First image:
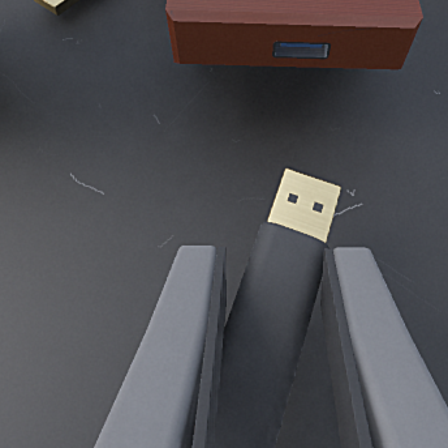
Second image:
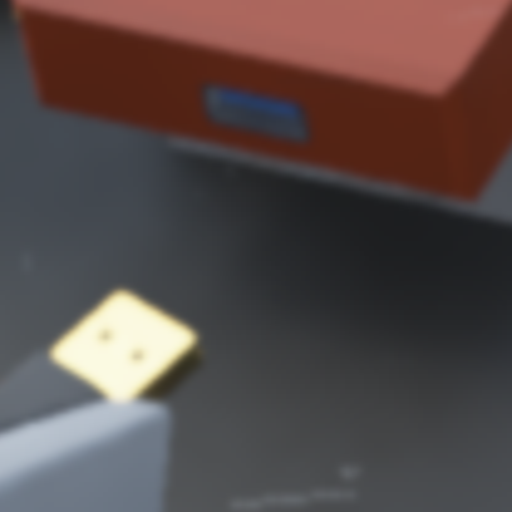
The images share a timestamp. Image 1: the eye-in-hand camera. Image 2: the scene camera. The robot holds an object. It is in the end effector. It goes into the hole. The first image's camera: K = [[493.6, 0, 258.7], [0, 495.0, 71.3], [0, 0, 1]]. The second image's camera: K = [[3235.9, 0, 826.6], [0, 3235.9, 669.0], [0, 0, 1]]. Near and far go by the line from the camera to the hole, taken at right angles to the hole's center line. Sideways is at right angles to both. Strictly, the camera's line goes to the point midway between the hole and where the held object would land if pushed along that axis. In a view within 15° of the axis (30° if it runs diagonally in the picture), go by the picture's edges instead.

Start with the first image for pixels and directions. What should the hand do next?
Tilt the object's rear end 20° to the right and 5° nearer to the camera, pivoting on its tip. Move the object 0.8 mm to the left and 7.4 mm nearer to the camera. Then push it straight in.
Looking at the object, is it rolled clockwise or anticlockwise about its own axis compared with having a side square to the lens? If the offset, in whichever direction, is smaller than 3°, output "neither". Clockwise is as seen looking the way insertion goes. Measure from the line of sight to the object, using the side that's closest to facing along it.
neither
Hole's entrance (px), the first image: (301, 50)
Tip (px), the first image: (312, 180)
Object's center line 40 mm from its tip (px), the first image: (245, 395)
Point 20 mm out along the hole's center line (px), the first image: (305, 123)
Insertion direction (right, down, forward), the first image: [0.01, -0.79, 0.61]
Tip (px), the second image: (163, 327)
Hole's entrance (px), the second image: (255, 113)
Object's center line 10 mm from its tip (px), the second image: (99, 384)
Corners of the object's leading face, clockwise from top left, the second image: (120, 291), (195, 335), (206, 362), (131, 318)
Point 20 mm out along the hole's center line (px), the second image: (176, 221)
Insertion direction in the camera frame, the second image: [0.33, -0.71, 0.62]
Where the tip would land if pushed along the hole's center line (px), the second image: (279, 164)
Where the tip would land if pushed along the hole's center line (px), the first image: (305, 69)
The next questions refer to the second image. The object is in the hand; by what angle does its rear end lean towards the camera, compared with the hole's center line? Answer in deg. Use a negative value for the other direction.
-17
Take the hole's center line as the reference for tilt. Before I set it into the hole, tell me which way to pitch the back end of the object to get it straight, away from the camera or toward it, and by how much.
Toward the camera by 17°
